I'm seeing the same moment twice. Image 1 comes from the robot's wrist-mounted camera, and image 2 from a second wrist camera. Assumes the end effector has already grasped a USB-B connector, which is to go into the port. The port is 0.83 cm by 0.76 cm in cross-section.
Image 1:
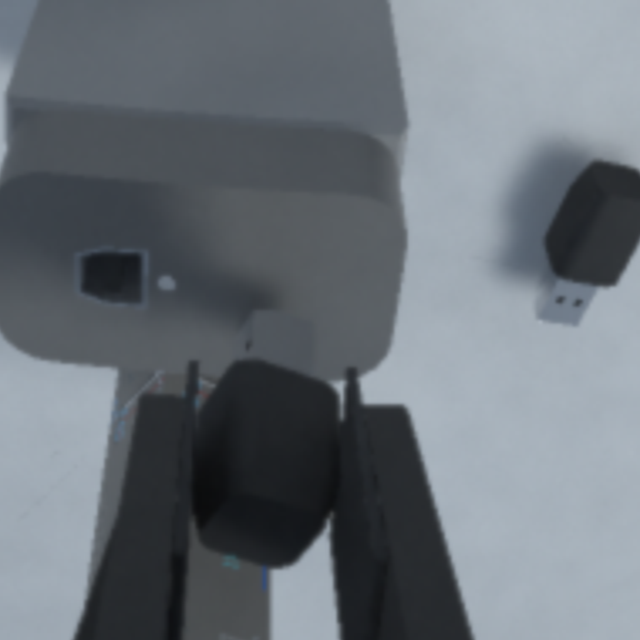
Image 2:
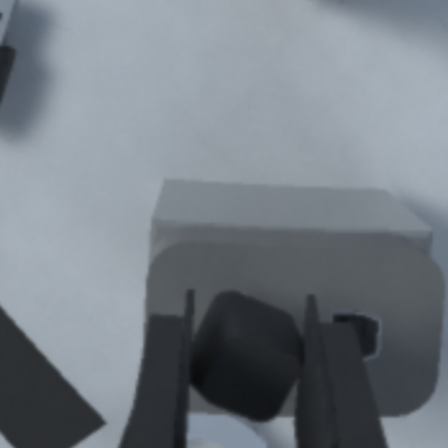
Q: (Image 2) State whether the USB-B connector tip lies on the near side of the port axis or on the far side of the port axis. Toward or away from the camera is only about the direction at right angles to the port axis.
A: near side
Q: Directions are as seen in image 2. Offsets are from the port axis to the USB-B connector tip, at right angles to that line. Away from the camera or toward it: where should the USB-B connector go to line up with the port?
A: Away from it
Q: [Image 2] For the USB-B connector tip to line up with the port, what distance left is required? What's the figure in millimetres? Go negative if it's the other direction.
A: -16.9
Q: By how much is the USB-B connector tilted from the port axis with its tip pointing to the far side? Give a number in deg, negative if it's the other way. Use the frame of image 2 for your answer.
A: -1
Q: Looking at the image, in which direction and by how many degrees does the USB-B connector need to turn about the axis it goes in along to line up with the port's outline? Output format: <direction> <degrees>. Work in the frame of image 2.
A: counterclockwise 22
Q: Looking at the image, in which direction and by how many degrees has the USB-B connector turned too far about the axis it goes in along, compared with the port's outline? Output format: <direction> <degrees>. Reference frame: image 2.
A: clockwise 22
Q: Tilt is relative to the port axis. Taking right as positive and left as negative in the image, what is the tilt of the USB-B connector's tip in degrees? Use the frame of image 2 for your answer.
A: -2°
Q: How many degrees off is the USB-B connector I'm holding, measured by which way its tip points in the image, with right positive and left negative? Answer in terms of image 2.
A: -2°
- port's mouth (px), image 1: [111, 276]
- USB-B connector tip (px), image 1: [272, 333]
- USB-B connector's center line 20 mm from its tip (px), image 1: [266, 455]
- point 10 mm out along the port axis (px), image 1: [101, 332]
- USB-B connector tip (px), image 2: [237, 316]
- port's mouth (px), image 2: [354, 337]
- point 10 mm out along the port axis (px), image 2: [363, 355]
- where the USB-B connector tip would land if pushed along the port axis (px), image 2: [237, 310]
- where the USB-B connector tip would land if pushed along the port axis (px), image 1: [272, 314]
